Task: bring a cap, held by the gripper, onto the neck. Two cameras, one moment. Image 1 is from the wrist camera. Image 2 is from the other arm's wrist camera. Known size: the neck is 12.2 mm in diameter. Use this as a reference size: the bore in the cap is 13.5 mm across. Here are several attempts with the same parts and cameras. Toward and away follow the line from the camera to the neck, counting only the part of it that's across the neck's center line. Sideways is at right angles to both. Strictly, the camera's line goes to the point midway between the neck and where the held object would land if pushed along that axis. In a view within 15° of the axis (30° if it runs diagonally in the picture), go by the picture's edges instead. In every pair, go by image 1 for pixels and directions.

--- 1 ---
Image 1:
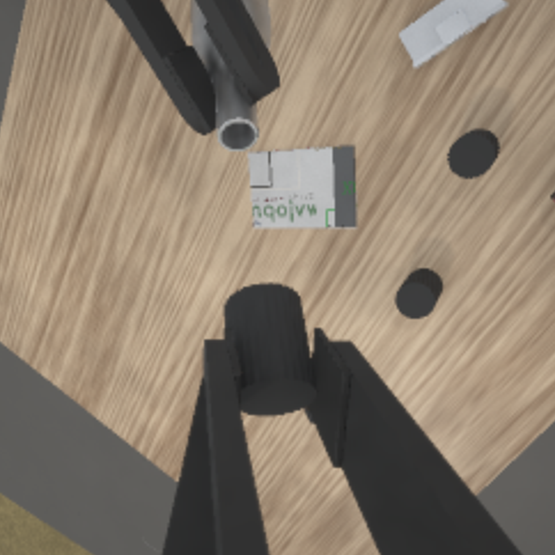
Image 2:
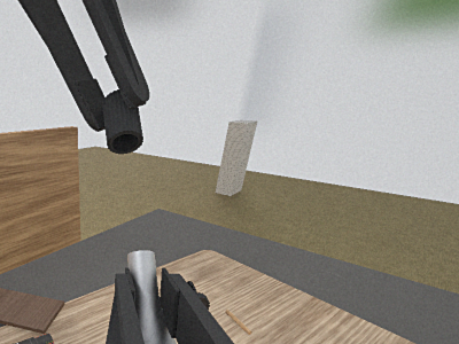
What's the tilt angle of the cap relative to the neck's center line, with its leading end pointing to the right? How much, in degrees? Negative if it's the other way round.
-2
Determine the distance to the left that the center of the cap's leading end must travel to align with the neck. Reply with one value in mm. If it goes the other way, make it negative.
3.0
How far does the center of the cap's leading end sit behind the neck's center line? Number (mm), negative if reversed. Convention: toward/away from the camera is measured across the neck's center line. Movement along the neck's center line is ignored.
0.5
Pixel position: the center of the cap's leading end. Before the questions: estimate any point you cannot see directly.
(262, 305)
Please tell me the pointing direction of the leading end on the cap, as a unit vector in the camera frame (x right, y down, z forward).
[-0.05, -0.84, 0.54]
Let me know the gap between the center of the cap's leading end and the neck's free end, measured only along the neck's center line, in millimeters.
59.4 mm

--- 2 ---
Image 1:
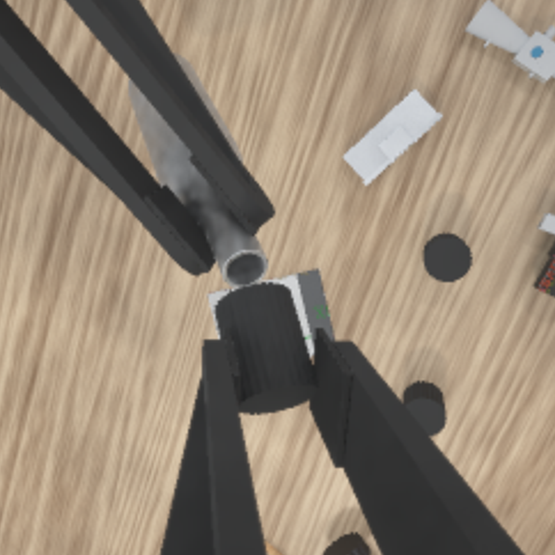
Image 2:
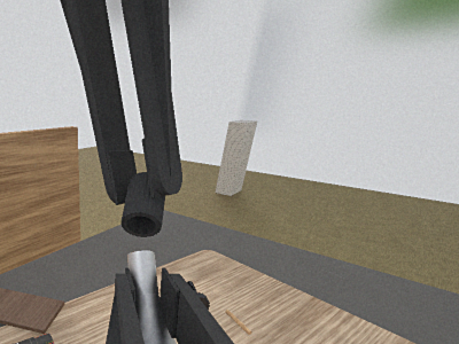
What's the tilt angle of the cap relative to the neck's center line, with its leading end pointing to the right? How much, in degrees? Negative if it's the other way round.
8
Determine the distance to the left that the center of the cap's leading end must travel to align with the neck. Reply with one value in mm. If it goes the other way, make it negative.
-1.7
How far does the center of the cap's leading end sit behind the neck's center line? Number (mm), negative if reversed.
-1.5
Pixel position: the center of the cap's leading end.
(252, 302)
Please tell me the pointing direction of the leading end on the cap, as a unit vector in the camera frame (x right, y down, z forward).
[-0.19, -0.89, 0.42]
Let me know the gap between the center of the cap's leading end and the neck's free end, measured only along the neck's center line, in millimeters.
12.9 mm

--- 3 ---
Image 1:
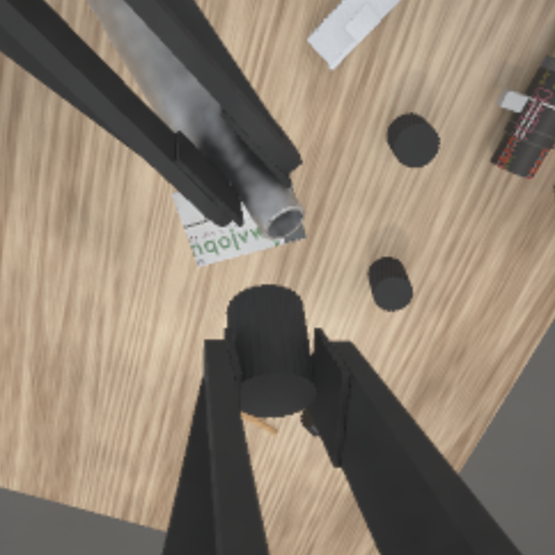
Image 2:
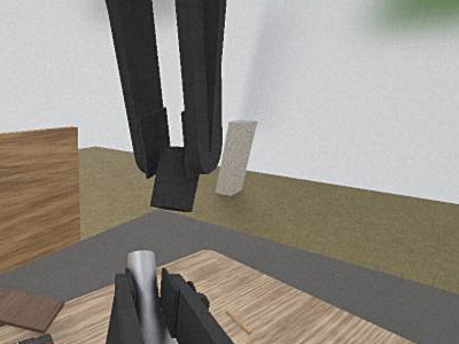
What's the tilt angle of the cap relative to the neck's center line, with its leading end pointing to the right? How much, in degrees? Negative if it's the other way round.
18
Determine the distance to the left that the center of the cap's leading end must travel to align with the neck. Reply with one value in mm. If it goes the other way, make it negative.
-15.4
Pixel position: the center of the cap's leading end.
(264, 309)
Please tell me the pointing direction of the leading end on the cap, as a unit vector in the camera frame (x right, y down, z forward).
[-0.01, -0.78, 0.63]
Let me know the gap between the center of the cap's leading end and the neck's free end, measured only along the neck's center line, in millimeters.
18.4 mm

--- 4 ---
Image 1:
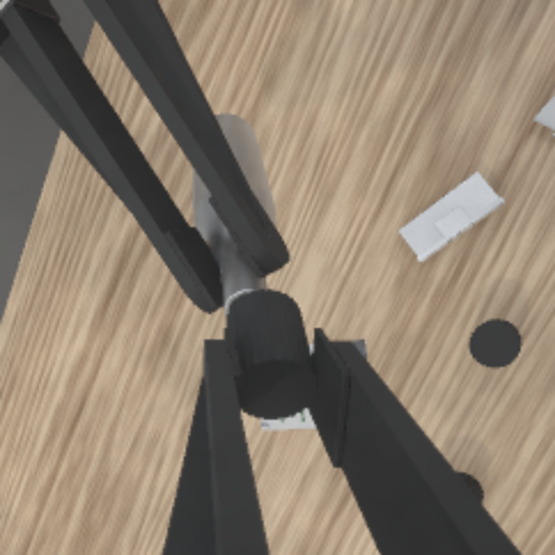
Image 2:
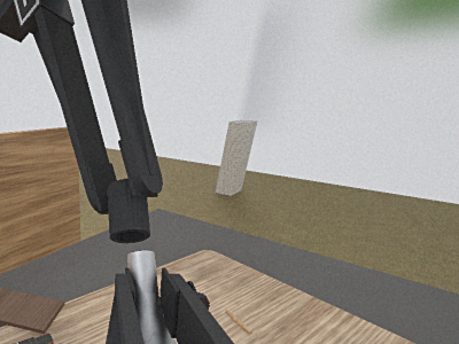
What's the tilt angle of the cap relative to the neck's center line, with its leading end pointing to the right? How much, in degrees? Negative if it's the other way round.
0
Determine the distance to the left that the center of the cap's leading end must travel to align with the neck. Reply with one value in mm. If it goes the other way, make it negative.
3.5
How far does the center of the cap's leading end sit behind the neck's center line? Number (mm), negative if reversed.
-2.5
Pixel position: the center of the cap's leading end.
(263, 319)
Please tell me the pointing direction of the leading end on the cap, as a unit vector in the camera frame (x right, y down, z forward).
[-0.02, -0.63, 0.78]
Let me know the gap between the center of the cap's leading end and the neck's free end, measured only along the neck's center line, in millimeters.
8.4 mm
